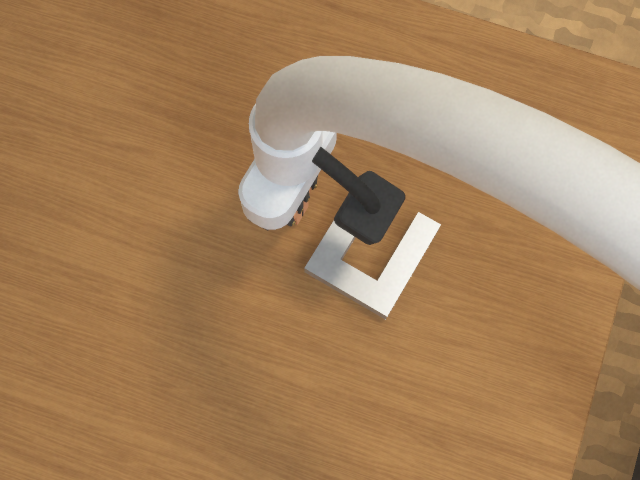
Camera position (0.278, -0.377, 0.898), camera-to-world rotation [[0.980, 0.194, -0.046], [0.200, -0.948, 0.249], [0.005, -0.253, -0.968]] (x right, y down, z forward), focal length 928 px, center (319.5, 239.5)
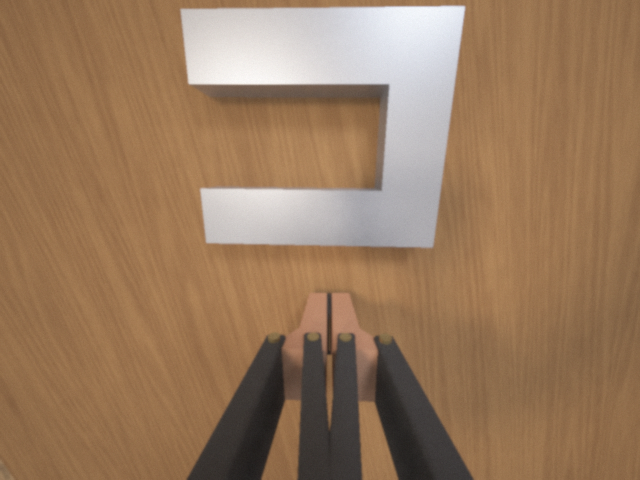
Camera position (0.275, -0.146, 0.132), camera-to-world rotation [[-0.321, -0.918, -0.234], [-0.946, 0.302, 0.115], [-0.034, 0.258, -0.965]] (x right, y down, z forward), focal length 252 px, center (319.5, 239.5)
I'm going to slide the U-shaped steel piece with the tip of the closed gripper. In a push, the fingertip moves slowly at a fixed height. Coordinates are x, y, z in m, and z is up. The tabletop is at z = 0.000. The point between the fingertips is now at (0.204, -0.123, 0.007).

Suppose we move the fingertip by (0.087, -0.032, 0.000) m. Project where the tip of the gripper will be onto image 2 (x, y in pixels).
(335, 133)

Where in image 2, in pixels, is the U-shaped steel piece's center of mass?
(334, 142)

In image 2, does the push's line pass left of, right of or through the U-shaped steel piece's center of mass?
Through it

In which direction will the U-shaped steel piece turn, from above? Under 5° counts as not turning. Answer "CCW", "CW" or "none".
none

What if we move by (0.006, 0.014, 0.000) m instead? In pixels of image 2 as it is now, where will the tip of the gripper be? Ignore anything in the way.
(301, 309)

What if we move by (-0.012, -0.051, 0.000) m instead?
(426, 306)

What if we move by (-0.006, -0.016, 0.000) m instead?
(359, 313)
